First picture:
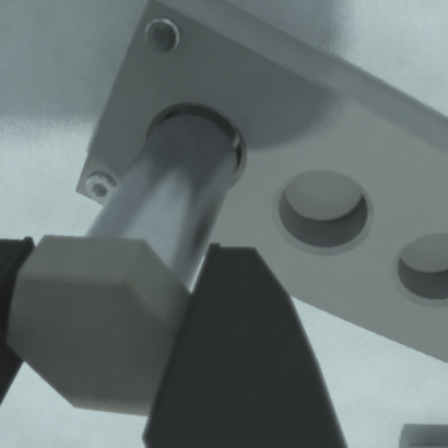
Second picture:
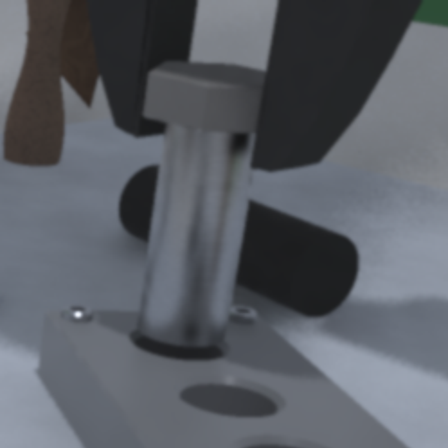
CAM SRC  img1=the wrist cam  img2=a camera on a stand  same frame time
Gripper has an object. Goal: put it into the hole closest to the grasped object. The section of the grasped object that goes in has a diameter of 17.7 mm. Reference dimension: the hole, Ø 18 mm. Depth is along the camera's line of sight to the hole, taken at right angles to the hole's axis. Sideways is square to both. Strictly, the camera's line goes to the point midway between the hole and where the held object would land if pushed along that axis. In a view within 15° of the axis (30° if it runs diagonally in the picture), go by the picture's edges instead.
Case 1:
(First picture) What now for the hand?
It's lined up and straight, so guide it straight in.
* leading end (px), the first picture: (191, 157)
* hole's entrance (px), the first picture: (195, 151)
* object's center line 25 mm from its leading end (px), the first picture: (151, 234)
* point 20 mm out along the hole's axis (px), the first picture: (165, 207)
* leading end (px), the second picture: (181, 331)
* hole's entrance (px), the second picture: (179, 342)
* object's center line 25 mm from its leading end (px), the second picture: (199, 210)
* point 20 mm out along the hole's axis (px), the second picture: (194, 247)
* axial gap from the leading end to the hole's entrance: 2.5 mm
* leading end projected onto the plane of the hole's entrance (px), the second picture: (179, 342)
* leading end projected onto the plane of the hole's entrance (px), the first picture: (194, 151)
